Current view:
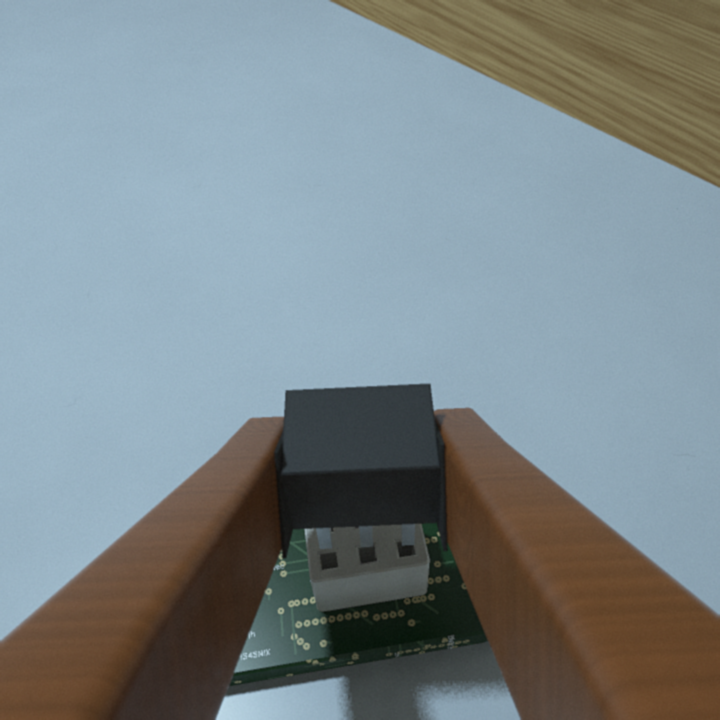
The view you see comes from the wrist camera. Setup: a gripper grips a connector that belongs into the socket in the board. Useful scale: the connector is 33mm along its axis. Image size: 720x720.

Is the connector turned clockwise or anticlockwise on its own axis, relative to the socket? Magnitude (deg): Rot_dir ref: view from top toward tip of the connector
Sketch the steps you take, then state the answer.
Across its tip, its midline runs from (320, 524) to (412, 520)
Matched to the socket, that would run from (320, 529) to (411, 515)
So it's rolled about 7° clockwise
Answer: 7° clockwise
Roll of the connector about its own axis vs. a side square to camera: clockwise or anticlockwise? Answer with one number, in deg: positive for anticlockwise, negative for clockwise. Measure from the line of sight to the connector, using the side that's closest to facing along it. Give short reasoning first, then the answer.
Across its tip, its midline runs from (320, 524) to (412, 520)
Square to the camera, that would run from (320, 526) to (412, 519)
So it's rolled about 2° clockwise
Answer: -2
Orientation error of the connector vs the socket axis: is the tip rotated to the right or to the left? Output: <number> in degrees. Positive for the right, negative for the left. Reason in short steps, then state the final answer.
Tip at (366, 522)
30 mm back along its center line: (359, 436)
If it were straight, that would be at (359, 436)
The difference has a component of 0.0 px to the left
At about 5.99 px/mm, that's 0.0 / 5.99 = 0.0 mm
Its top leans asin(0.0 / 30) = 0° that way
Answer: 0
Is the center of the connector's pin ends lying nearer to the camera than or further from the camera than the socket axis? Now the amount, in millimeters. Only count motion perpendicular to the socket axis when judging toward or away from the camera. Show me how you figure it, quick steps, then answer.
Tip at (366, 522), socket at (364, 535)
Gap along the axis ≈ 6.8 mm
Pushed straight in, it lands at (367, 538)
Its miss has a component of 2.8 px nearer to the camera
Scale that way ≈ 4.44 px/mm
Offset = 2.8 / 4.44 = 0.6 mm
Answer: 0.6 mm nearer
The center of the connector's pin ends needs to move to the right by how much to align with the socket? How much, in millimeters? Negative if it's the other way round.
-0.5
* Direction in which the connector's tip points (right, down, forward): [0.04, 0.66, 0.75]
